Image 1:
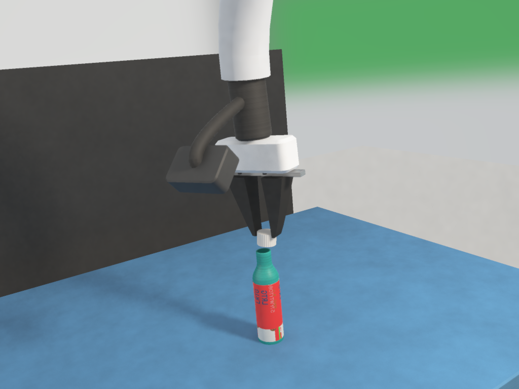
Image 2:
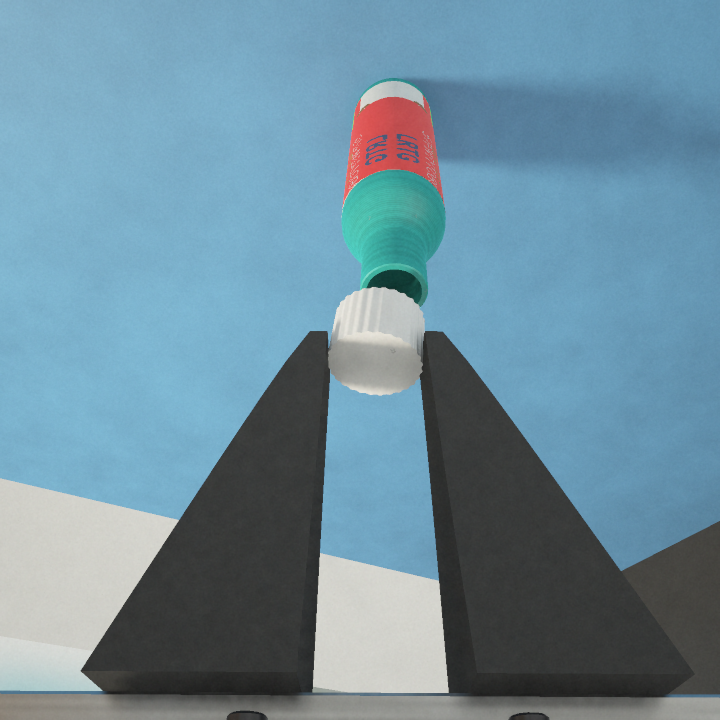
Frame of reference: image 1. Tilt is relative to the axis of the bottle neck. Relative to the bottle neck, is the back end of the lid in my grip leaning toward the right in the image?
Yes
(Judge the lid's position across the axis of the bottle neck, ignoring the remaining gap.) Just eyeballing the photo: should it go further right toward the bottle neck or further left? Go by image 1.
It should go further left.
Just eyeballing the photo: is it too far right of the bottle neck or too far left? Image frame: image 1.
It's too far right.
